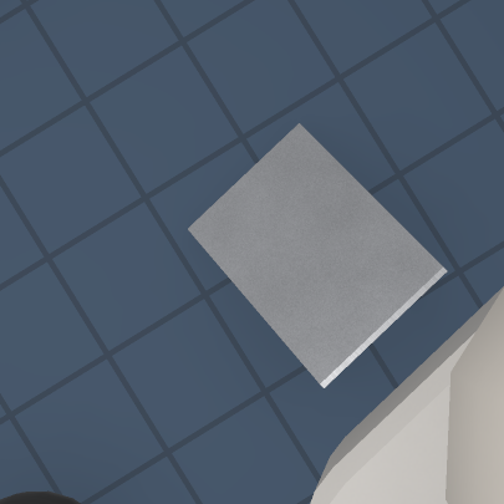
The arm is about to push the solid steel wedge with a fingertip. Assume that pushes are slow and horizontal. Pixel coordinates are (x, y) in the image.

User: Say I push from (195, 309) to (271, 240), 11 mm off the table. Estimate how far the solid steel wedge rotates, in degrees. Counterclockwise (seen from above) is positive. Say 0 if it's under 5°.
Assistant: -25
